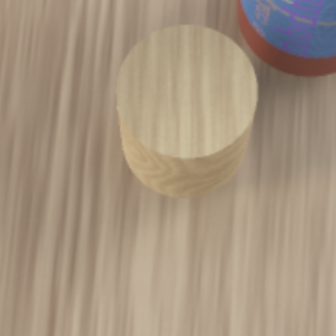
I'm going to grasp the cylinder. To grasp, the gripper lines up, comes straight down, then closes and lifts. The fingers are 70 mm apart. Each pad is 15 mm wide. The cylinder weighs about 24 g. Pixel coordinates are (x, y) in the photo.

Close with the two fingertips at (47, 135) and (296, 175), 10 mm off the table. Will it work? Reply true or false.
true
